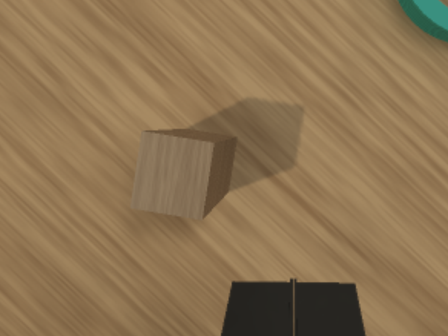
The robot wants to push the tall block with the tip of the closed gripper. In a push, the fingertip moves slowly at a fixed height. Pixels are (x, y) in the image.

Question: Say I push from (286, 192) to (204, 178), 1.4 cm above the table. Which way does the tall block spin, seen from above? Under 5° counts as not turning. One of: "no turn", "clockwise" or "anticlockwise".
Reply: clockwise
